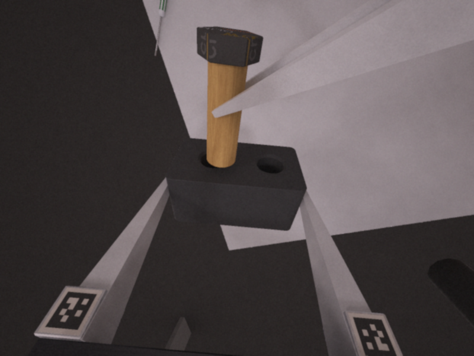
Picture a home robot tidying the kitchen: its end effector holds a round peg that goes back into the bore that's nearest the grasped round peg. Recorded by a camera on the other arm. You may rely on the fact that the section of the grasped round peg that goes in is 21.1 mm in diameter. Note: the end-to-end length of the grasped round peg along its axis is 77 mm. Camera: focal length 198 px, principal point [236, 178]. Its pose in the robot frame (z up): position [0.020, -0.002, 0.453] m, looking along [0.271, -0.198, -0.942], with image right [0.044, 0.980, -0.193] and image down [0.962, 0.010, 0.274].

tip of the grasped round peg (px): [221, 160]
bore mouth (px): [214, 158]
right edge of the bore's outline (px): [227, 158]
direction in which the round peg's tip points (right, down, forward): [-0.11, 0.73, 0.67]
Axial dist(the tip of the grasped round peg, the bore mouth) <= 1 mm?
no
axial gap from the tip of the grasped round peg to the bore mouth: 6.4 mm
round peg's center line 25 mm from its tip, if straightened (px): [221, 129]
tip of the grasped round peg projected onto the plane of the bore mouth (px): [220, 166]
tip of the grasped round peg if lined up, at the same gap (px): [214, 151]
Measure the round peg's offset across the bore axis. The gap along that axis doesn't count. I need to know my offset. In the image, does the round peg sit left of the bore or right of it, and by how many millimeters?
Right of it, 5.2 mm
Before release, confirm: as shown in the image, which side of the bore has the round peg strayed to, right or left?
Right
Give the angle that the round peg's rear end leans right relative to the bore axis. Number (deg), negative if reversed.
2
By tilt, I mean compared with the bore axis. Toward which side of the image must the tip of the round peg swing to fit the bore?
Right
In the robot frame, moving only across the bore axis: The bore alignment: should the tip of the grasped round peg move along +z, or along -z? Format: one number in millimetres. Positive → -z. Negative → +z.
8.4
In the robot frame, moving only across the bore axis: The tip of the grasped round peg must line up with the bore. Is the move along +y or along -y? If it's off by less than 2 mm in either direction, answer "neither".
-y
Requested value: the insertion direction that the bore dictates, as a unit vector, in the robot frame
[0.90, -0.19, -0.39]
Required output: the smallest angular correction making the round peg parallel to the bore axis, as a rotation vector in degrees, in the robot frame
[1, -1, 3]
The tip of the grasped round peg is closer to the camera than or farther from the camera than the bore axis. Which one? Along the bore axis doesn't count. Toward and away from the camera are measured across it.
closer
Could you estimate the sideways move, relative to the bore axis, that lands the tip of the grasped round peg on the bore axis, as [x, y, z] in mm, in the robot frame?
[-5.2, -7.5, -8.4]
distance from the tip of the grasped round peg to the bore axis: 12.4 mm
